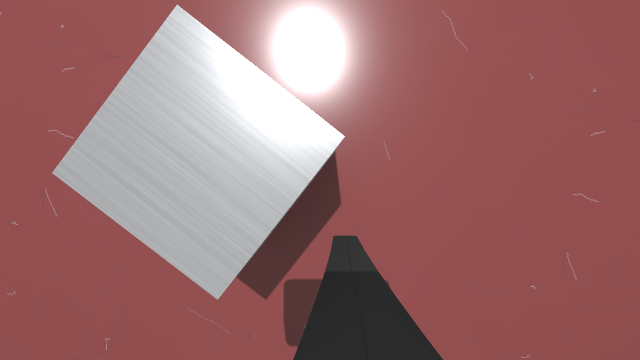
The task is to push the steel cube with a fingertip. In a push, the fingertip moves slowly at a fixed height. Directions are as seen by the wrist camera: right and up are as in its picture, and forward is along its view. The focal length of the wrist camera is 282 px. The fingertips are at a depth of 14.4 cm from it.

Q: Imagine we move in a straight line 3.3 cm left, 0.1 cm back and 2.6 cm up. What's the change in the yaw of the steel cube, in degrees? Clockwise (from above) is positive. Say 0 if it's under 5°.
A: 0
